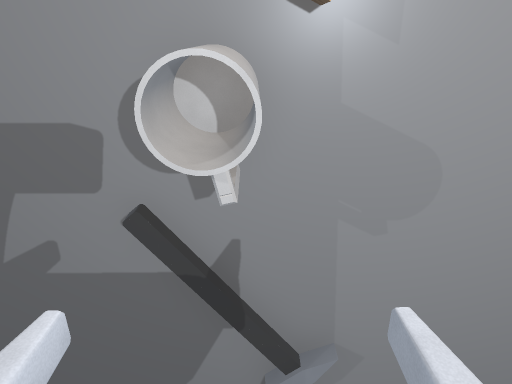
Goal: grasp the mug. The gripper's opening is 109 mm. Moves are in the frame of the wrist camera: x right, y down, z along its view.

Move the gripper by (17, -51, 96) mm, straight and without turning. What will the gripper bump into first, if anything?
Nothing

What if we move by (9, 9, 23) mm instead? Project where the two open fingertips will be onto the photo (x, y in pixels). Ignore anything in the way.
(118, 326) and (389, 323)

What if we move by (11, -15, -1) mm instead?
(98, 282) and (422, 279)

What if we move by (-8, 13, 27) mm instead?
(82, 333) and (347, 330)

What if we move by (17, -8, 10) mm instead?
(129, 294) and (426, 291)

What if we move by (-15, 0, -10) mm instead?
(3, 337) and (353, 333)

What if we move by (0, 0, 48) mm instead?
(120, 288) and (352, 286)
